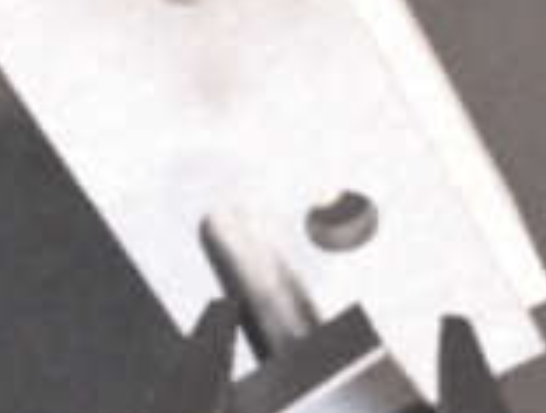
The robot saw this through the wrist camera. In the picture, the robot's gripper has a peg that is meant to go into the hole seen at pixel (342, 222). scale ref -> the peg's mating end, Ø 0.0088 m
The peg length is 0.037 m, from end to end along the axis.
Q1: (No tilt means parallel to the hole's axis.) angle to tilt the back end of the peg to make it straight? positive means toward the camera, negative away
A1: +5°
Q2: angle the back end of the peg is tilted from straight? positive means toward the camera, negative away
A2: -5°
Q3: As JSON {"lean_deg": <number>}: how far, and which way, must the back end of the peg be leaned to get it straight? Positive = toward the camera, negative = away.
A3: {"lean_deg": 5}
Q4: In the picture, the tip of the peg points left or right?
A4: left
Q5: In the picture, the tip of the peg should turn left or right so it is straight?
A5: right
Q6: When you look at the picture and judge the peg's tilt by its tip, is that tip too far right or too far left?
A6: The tip is too far left.
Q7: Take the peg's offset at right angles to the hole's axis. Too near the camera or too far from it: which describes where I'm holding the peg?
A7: Too near the camera.
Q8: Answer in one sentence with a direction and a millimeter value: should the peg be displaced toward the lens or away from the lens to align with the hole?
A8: It should be displaced 13.2 mm away from the lens.
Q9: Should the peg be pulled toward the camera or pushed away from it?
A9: pushed
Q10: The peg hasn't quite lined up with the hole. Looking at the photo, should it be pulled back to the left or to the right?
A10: It should be pulled back to the right.
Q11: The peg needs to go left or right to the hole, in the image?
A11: Right
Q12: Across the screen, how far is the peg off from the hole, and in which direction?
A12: 12.7 mm to the left
